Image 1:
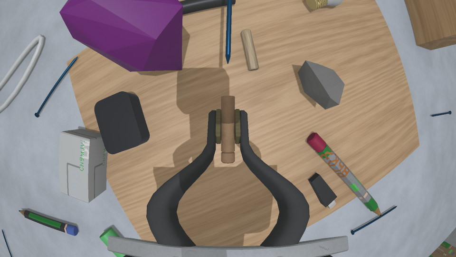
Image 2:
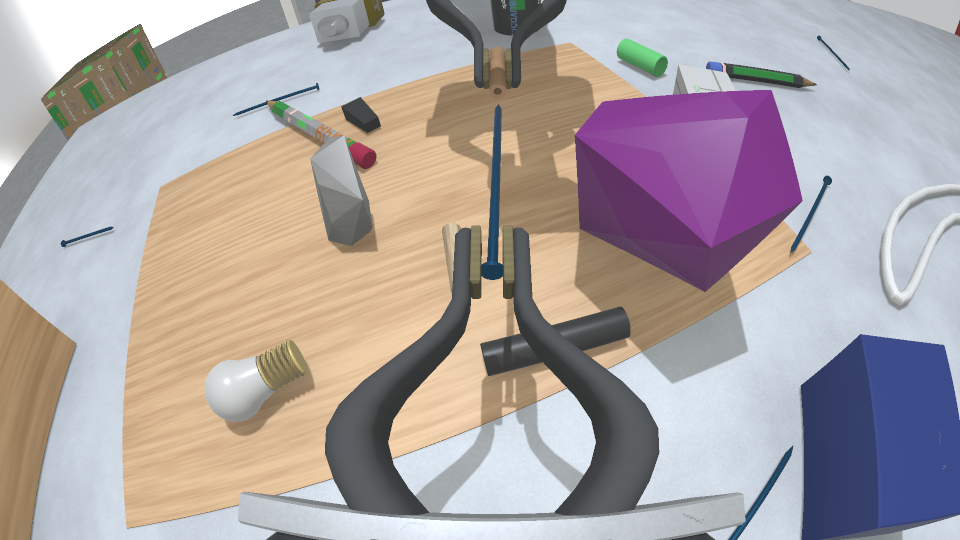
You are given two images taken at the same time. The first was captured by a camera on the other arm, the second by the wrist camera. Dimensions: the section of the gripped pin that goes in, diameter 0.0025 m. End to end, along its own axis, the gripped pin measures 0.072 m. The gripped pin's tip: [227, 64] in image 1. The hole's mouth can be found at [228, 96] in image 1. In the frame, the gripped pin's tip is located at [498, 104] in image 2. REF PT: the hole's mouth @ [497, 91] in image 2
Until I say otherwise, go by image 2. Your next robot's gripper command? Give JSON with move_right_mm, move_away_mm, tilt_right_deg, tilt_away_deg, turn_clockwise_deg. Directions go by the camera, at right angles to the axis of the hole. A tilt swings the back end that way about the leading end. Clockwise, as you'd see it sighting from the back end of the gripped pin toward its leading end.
{"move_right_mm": -0.2, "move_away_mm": 4.4, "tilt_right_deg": 1, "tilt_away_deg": 6, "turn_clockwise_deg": 0}
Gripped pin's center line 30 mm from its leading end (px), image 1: [229, 7]
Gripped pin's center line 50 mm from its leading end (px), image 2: [494, 202]
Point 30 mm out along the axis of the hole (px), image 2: [498, 142]
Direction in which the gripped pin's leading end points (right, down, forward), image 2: [0.05, -0.78, 0.62]
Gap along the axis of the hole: 0.0150 m
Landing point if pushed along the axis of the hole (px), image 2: [498, 81]
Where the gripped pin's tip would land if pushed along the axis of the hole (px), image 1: [227, 95]
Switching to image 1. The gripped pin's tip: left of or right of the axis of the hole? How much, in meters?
Left, 0.0001 m
